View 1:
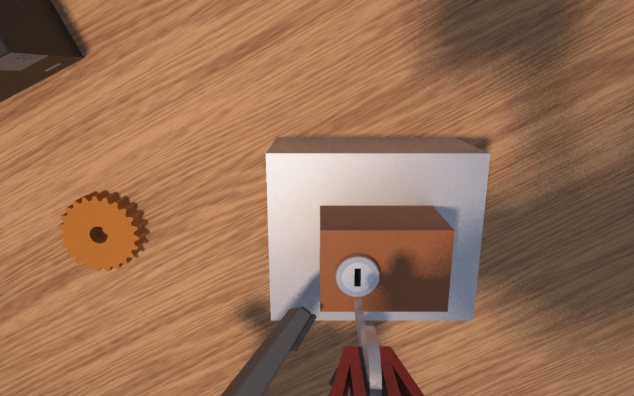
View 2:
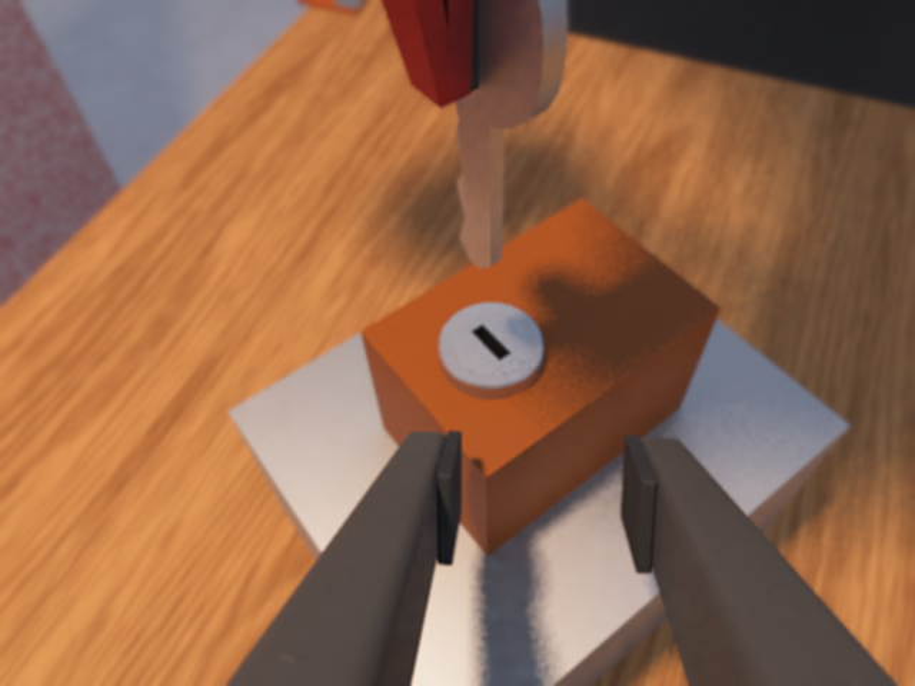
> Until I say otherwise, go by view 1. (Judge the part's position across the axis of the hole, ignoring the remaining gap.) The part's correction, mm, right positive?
2.1 mm
